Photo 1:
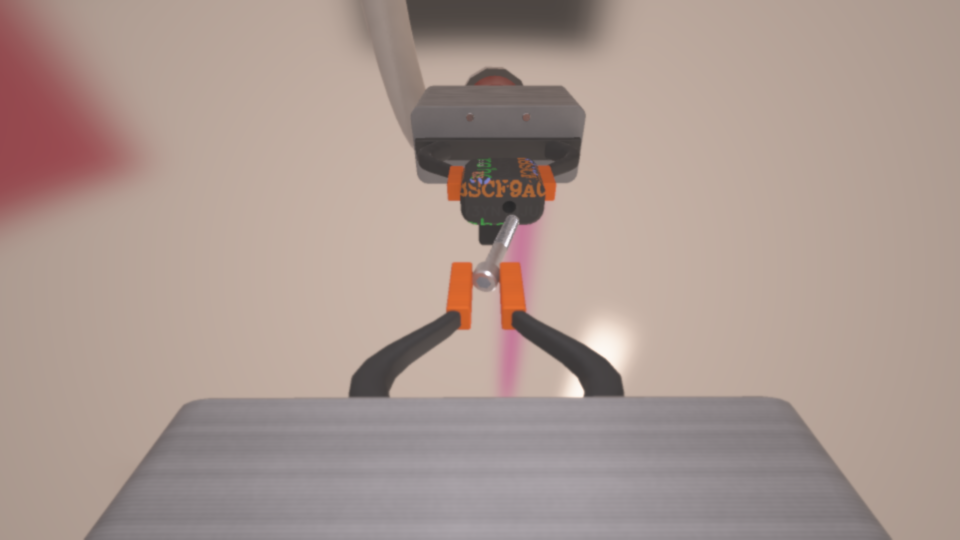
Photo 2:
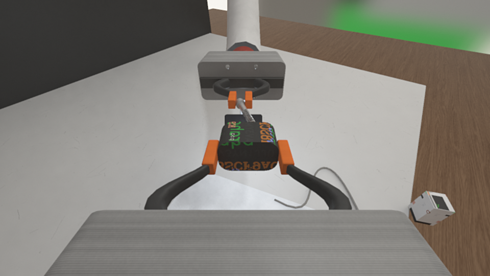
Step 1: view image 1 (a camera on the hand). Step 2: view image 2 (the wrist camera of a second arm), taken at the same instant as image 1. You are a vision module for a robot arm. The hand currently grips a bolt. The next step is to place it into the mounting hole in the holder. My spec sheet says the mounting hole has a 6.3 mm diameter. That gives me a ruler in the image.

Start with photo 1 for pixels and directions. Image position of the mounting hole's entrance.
[509, 207]
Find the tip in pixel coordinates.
[512, 220]
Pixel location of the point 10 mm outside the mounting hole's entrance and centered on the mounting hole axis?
[510, 217]
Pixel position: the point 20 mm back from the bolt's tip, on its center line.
[500, 246]
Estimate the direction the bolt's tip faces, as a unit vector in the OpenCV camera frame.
[0.29, -0.59, 0.75]
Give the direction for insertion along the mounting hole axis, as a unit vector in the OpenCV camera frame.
[0.00, -0.59, 0.81]
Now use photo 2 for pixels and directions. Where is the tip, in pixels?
[252, 123]
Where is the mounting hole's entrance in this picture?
[252, 132]
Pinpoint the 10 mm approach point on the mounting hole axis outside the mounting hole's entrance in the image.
[251, 125]
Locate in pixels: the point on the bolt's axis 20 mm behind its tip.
[245, 112]
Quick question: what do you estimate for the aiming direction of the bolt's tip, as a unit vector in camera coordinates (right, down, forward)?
[0.29, 0.57, -0.77]
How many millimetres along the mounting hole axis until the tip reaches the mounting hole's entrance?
15.9 mm
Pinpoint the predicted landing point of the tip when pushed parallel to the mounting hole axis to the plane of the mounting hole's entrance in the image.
[252, 134]
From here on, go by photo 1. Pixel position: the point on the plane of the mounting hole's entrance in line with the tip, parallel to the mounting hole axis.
[510, 204]
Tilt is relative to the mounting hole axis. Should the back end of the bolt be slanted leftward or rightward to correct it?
It should be slanted rightward.
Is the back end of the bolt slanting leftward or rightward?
It slants leftward.
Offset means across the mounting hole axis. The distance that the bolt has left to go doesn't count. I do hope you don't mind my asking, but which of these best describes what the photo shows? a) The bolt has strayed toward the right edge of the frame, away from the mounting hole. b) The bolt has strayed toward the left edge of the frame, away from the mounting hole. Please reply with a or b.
a
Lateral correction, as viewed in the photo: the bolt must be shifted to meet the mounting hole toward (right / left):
Left
